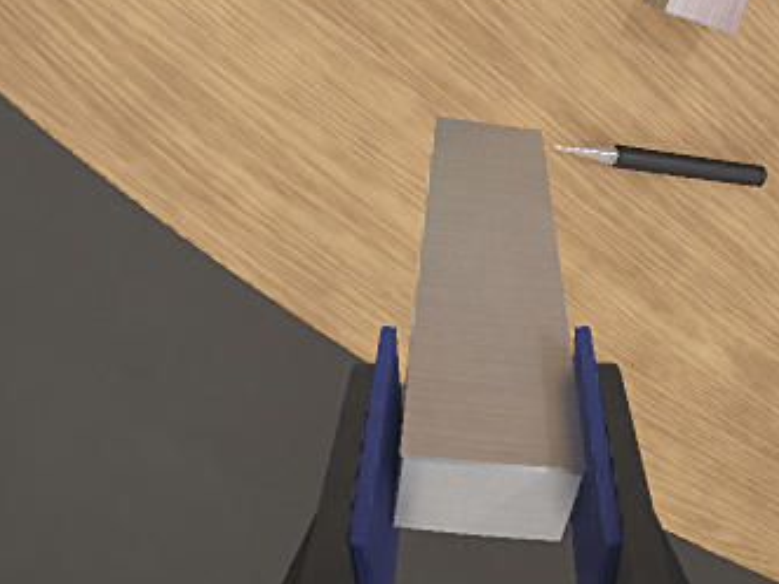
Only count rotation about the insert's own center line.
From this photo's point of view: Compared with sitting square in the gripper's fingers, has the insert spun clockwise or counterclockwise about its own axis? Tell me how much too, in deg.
9° clockwise

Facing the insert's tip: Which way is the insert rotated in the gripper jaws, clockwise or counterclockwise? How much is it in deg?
9° counterclockwise

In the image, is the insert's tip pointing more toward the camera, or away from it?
away

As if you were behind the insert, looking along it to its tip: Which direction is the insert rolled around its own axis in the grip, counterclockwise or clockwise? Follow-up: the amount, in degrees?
9° clockwise

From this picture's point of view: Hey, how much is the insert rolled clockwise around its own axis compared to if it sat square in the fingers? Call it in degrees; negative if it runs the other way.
9
